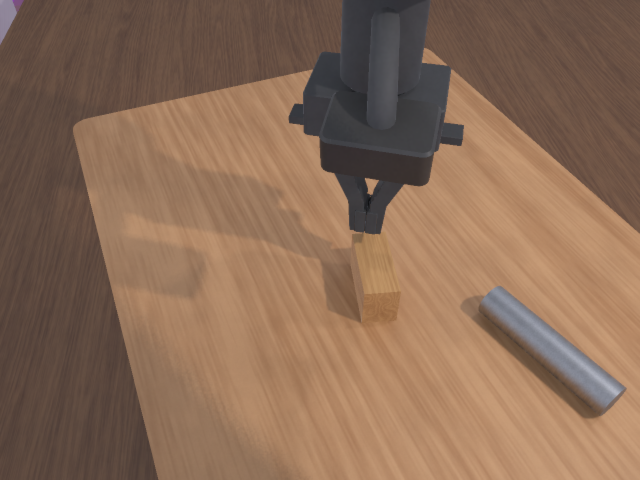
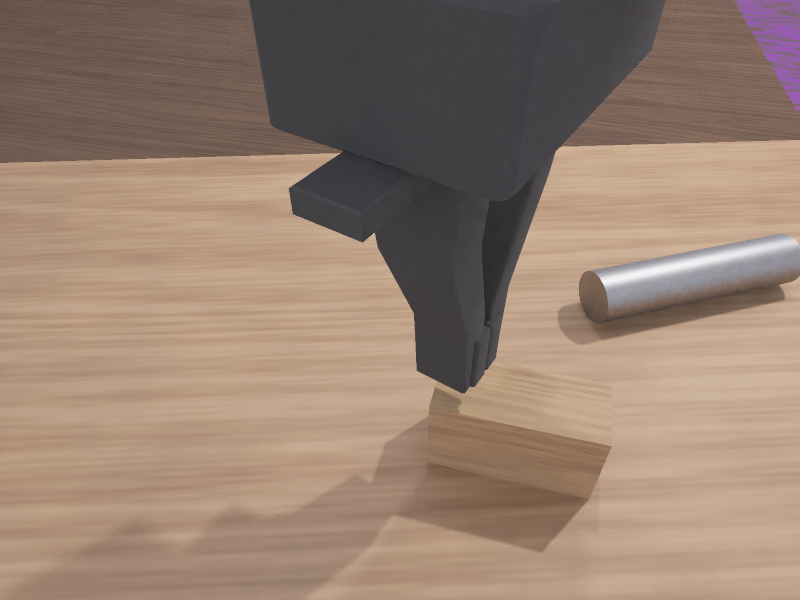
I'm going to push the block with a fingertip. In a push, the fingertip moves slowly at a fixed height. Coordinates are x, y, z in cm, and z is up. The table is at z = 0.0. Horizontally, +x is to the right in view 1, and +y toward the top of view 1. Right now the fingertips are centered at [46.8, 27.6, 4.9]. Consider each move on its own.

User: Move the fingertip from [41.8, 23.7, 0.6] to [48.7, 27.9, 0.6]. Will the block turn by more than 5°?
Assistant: Yes.

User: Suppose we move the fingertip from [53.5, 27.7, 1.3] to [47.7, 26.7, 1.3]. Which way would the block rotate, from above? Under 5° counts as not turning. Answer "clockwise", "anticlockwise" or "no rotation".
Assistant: anticlockwise

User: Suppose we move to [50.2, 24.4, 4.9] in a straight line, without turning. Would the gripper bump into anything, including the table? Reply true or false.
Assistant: false
